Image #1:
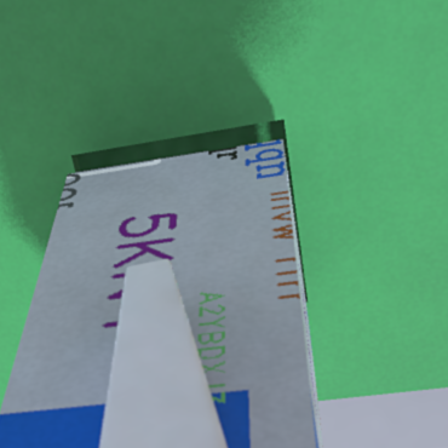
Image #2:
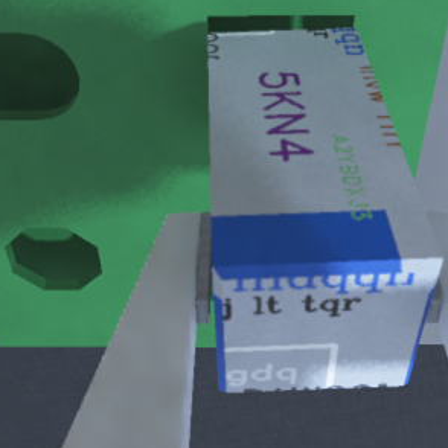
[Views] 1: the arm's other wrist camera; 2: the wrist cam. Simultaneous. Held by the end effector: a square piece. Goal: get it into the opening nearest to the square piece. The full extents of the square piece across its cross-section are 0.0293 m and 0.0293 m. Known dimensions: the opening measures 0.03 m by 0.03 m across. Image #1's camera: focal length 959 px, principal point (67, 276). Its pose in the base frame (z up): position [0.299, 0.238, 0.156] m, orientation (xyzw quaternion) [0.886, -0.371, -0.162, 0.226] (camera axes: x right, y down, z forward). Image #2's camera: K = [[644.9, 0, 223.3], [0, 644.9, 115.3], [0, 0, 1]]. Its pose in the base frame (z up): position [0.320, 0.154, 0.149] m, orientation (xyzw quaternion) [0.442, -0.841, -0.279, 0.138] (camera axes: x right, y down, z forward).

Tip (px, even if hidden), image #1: (191, 243)
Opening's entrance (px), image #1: (192, 230)
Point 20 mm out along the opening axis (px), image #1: (191, 304)
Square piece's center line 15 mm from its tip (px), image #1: (188, 304)
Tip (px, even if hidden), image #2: (279, 87)
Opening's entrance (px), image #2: (278, 77)
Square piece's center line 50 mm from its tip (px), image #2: (311, 278)
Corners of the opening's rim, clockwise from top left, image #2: (207, 15), (354, 14), (341, 131), (211, 132)
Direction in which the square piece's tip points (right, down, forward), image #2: [-0.03, -0.61, 0.79]
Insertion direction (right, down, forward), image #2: [0.01, -0.59, 0.81]
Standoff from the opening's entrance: 4 mm
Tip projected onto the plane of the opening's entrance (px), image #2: (278, 77)
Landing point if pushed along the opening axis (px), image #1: (191, 230)
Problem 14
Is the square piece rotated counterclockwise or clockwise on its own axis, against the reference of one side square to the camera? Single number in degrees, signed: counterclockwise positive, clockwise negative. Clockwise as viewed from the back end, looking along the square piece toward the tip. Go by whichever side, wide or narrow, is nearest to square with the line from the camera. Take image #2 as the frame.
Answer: -9
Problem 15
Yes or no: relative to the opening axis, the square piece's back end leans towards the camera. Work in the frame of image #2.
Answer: No
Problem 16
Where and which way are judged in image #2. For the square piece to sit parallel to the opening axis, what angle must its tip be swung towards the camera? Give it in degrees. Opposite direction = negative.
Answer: -2
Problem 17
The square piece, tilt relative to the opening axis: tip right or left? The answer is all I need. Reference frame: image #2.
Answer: Left
